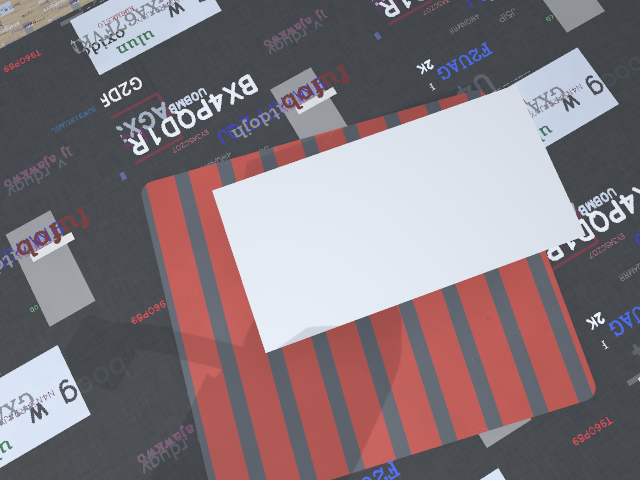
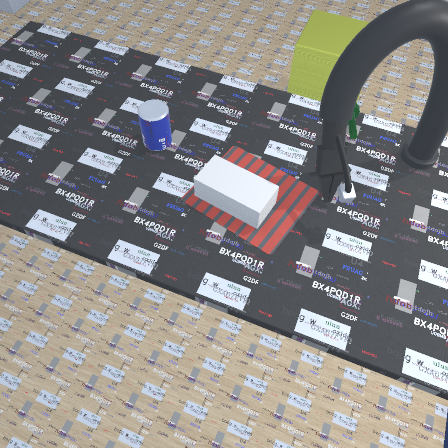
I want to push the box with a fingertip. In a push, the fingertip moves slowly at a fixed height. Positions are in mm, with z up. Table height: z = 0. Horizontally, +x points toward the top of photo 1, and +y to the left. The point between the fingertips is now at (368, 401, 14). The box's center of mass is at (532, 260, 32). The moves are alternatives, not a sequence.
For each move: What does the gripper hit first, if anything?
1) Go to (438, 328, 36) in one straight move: Nothing
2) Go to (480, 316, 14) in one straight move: The box
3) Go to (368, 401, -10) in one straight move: The table
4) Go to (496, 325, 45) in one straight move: The box
